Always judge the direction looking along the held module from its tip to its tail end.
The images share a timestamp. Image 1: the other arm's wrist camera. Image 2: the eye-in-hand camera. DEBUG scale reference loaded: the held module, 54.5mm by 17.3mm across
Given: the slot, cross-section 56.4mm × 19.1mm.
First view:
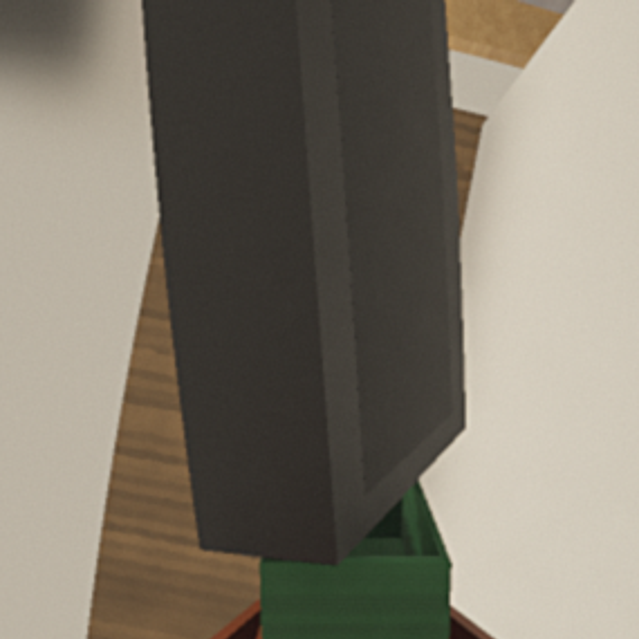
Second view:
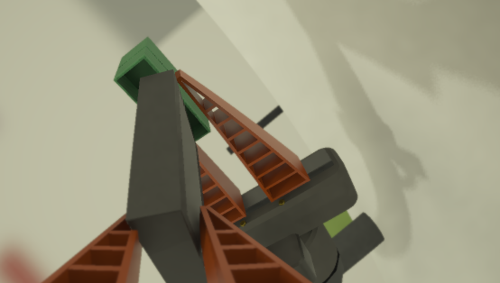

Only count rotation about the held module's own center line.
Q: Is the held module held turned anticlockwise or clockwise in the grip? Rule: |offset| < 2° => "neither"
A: Clockwise
